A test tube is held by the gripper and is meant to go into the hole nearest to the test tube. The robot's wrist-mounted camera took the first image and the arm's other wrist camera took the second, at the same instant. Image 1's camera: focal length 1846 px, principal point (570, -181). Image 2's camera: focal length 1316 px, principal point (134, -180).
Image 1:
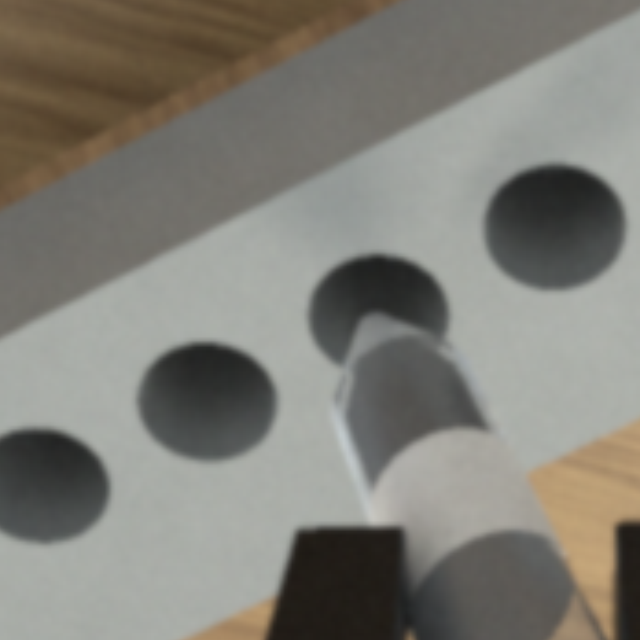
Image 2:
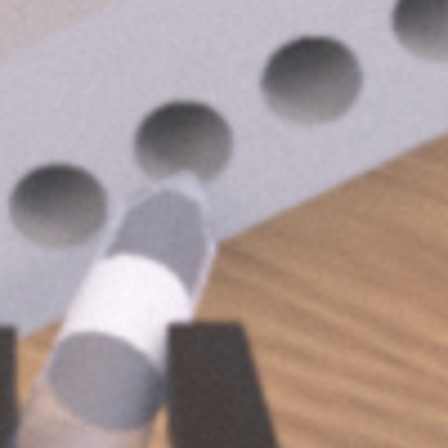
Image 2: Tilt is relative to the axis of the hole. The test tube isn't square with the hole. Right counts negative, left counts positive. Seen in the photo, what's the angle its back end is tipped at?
17°
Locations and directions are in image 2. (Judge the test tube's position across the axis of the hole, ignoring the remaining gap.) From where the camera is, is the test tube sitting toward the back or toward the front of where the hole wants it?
back
